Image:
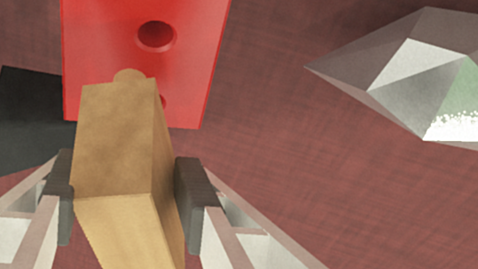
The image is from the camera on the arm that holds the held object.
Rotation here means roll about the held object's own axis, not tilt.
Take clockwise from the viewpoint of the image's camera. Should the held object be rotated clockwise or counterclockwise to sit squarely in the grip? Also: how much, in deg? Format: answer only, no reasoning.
15.5° clockwise

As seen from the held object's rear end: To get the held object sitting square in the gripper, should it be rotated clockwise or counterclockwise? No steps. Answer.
Clockwise
